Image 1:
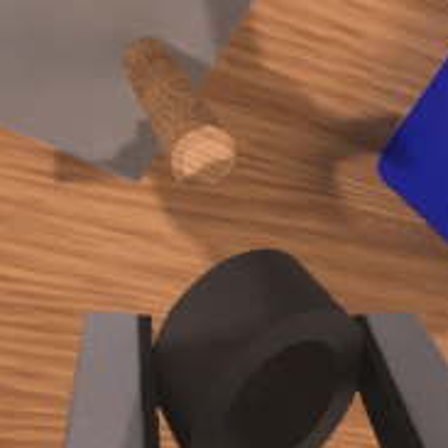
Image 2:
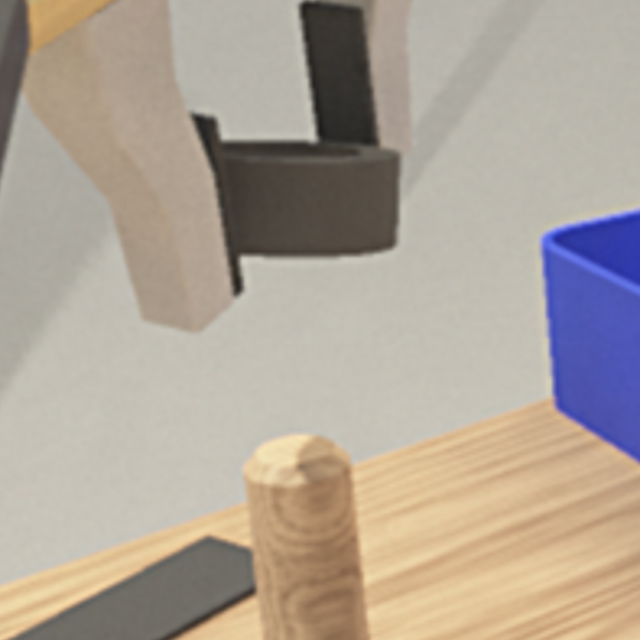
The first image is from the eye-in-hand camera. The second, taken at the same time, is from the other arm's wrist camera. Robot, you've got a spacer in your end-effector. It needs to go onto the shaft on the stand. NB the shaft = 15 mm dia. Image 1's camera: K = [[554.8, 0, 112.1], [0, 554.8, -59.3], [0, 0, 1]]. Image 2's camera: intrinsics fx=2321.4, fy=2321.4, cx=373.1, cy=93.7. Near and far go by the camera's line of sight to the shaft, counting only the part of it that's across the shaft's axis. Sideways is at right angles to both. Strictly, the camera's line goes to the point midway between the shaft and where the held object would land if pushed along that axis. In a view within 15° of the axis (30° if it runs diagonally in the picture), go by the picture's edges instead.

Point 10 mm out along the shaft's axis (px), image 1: (224, 192)
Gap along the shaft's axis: 33.3 mm
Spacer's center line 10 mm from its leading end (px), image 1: (273, 391)
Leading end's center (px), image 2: (280, 241)
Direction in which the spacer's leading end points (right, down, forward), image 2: [-0.03, 1.00, 0.07]
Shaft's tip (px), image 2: (295, 450)
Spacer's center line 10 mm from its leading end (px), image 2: (283, 165)

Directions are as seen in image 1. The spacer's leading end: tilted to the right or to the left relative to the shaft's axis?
Left
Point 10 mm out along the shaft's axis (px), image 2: (288, 382)

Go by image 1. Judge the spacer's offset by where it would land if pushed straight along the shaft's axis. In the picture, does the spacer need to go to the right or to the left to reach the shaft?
It needs to go to the right.
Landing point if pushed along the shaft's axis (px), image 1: (172, 196)
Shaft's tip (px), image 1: (206, 162)
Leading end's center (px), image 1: (233, 332)

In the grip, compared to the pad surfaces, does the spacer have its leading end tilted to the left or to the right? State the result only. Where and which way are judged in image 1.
Left

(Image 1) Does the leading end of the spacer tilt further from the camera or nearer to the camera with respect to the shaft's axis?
Nearer
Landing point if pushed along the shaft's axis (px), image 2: (306, 478)
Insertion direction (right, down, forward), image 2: [0.09, 0.97, 0.23]

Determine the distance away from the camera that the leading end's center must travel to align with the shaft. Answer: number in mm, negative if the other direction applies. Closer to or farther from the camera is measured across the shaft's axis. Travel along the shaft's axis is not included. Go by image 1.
-3.3

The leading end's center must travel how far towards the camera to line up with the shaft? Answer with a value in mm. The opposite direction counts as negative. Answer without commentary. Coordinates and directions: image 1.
3.3

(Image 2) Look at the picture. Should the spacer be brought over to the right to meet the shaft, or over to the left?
left

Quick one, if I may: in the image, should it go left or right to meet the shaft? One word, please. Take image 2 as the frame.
left
